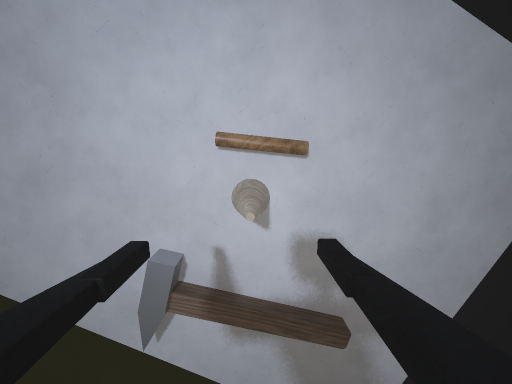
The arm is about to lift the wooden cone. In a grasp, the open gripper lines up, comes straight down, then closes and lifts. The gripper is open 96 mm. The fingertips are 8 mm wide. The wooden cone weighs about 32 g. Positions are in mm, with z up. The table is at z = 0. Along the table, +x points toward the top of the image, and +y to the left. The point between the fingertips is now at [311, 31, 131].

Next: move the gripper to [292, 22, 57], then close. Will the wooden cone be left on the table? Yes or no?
Yes
